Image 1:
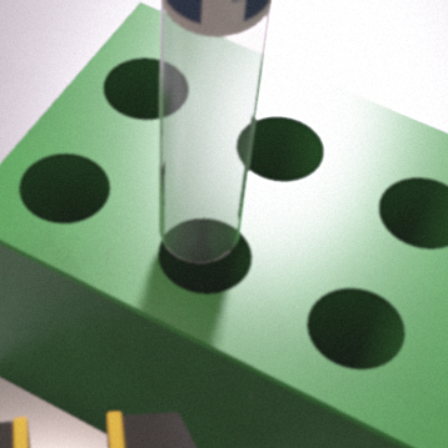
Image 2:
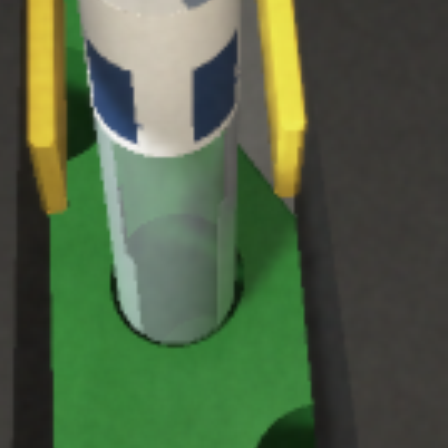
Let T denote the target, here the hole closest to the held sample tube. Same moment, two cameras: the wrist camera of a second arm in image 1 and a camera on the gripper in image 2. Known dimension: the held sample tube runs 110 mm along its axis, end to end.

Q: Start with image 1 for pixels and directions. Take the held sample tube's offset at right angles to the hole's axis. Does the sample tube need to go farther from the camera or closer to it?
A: Closer to the camera, by 2.0 mm.
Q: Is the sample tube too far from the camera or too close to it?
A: Too far from the camera, by 2.0 mm.
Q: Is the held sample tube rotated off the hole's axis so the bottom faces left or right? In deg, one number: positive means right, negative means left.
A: 1.4
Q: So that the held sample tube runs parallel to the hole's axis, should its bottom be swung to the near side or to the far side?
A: Near side
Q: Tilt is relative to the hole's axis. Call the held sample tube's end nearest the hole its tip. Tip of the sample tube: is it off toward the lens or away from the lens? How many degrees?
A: Away from the lens, 5.7°
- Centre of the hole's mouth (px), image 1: [205, 255]
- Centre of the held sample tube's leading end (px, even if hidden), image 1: [199, 230]
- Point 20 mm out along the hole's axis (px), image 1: [215, 179]
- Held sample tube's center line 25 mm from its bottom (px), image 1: [206, 140]
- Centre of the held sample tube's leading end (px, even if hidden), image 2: [176, 288]
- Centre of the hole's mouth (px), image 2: [177, 279]
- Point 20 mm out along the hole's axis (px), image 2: [161, 229]
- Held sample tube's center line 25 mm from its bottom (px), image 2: [172, 208]
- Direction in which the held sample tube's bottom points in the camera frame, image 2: [-0.02, 0.58, 0.81]
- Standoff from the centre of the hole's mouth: 4.3 mm
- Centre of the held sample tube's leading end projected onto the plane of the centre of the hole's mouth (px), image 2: [179, 298]
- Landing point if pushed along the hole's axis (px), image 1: [197, 245]
